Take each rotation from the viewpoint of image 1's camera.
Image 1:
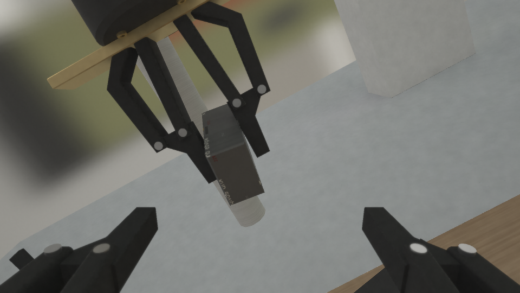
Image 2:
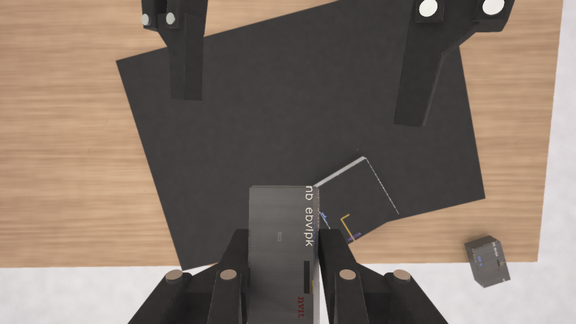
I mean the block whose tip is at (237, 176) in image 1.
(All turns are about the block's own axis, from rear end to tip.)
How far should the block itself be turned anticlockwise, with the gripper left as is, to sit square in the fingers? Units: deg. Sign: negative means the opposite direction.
9
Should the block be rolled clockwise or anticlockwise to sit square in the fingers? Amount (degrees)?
anticlockwise, 9°
